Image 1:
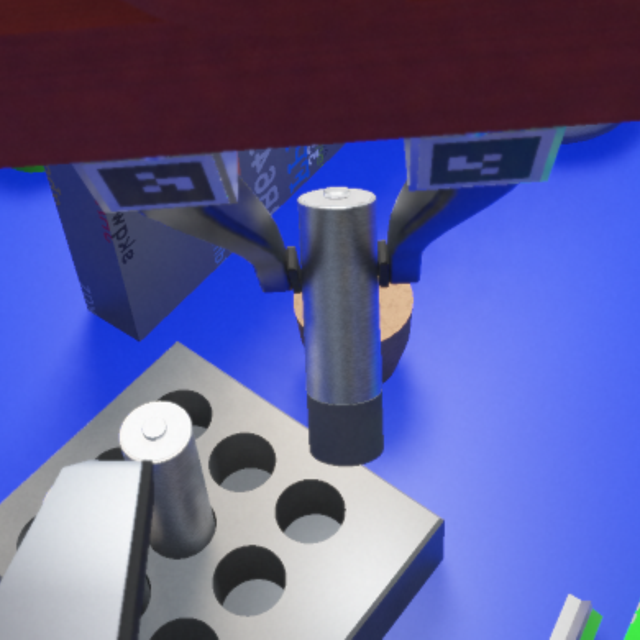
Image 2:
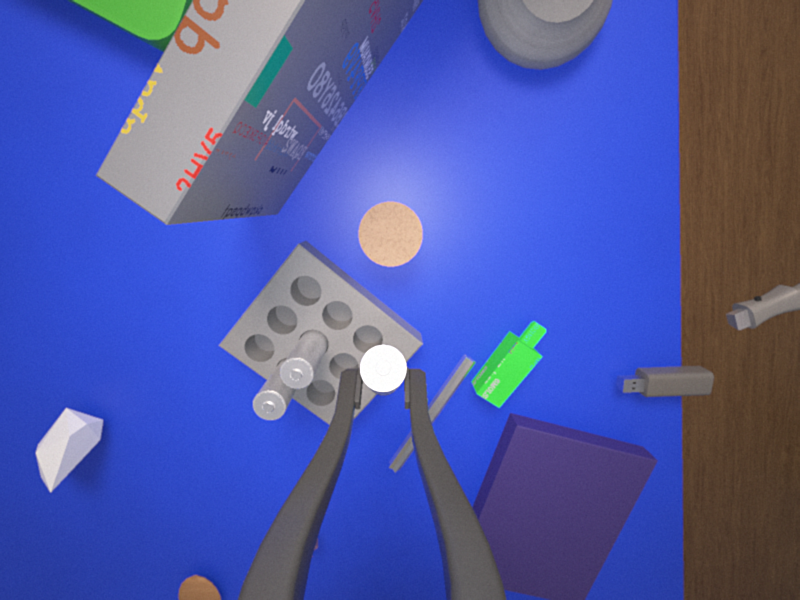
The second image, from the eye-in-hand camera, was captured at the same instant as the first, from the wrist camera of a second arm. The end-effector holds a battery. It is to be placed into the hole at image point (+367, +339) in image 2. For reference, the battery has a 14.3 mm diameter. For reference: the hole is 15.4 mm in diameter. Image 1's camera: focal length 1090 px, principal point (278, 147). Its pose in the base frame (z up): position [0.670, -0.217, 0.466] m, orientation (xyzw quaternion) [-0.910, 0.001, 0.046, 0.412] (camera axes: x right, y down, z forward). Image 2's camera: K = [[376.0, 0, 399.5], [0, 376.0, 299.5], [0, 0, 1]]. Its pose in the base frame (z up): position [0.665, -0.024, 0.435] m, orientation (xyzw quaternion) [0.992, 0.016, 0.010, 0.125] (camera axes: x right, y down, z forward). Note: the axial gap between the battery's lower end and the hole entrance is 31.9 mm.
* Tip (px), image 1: (346, 450)
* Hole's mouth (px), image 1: (310, 510)
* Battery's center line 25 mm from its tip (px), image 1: (341, 326)
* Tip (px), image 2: (383, 378)
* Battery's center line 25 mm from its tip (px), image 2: (383, 374)
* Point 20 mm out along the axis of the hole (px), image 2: (364, 354)
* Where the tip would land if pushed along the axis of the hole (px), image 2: (385, 350)
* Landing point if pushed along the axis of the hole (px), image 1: (353, 536)

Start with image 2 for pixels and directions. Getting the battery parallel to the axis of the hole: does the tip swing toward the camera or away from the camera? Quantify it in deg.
30° toward

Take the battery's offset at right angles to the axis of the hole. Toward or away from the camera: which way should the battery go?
Toward the camera

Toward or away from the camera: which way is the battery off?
Away from the camera

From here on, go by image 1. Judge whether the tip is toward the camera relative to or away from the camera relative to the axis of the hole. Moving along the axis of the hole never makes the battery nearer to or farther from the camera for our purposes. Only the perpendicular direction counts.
Toward

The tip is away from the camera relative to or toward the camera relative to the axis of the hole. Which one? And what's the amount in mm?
6.9 mm toward
